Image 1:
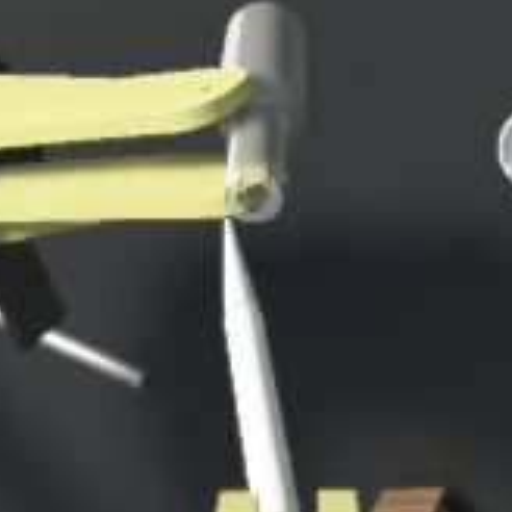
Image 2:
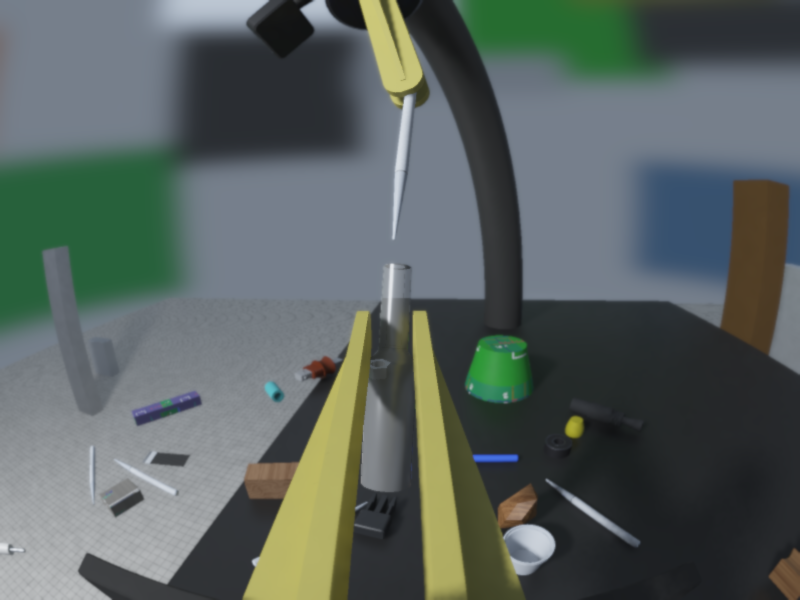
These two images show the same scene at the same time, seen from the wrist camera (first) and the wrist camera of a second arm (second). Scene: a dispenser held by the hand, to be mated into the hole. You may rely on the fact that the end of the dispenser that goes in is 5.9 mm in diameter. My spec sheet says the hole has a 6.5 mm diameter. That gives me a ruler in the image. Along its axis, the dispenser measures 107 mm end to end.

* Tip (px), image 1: (227, 220)
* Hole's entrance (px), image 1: (254, 197)
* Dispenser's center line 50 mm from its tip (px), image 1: (253, 373)
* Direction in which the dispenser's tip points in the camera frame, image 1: [-0.15, -0.65, 0.75]
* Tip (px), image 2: (394, 239)
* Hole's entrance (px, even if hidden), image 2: (397, 266)
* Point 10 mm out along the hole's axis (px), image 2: (399, 244)
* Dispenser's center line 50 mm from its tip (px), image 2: (404, 148)
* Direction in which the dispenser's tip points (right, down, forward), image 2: [-0.09, 0.95, -0.28]
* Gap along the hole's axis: 11 mm
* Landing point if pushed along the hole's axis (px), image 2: (392, 263)
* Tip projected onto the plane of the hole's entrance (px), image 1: (230, 195)
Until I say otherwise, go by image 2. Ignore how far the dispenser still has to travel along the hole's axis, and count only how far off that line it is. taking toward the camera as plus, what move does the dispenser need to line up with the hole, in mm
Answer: -4 mm
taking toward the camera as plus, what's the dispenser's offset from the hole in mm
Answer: +4 mm
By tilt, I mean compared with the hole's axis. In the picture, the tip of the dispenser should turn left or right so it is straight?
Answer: right
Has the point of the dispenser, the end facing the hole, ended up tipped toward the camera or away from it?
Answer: Toward the camera
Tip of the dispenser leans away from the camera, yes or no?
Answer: No
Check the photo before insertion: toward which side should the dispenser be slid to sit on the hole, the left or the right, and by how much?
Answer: The right, 2 mm
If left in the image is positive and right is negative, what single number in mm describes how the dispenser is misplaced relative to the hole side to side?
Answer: +2 mm
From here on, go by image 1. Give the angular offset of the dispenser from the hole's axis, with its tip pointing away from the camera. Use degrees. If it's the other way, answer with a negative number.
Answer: 1
